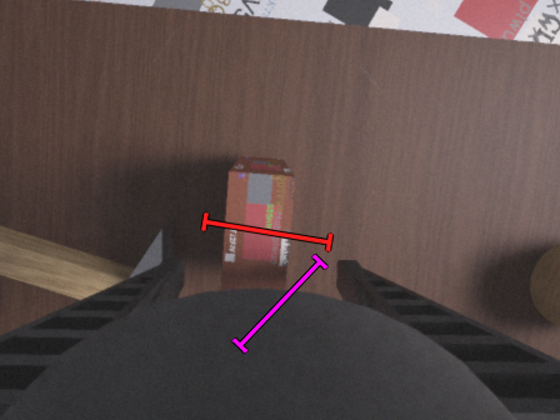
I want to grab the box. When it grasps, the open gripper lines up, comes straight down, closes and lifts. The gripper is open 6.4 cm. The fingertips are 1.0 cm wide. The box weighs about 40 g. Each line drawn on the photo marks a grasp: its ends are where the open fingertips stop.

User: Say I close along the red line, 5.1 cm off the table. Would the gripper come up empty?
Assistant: No.
